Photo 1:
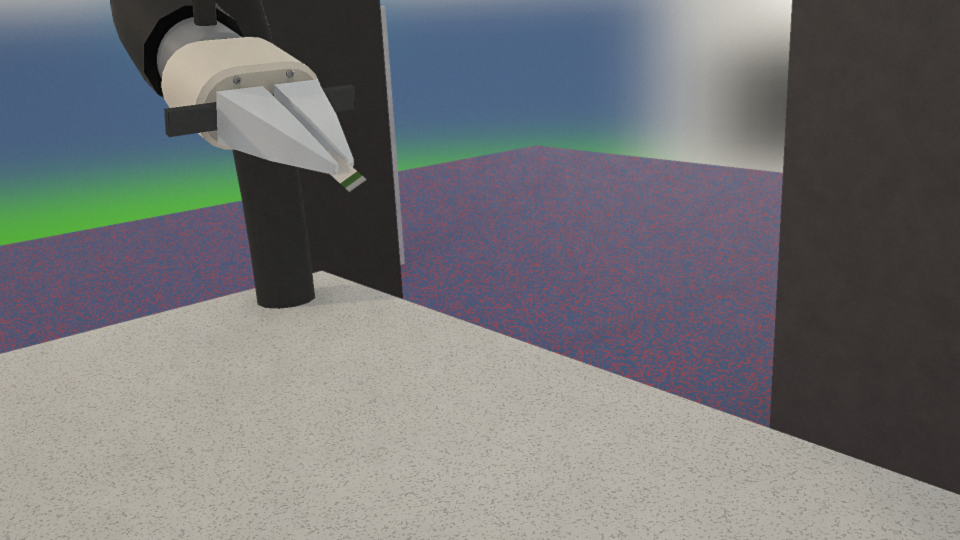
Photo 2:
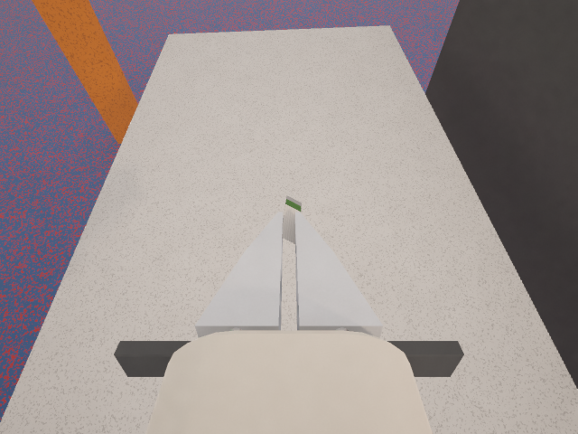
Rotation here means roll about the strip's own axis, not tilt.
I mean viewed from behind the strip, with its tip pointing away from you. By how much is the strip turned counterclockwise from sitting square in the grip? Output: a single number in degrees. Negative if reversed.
-30
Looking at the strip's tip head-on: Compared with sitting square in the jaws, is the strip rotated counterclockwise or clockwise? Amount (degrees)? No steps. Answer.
Counterclockwise, 30 degrees
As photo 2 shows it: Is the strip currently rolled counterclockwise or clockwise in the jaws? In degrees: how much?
Clockwise, 30 degrees
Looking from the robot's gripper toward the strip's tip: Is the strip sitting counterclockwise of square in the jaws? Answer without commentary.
No
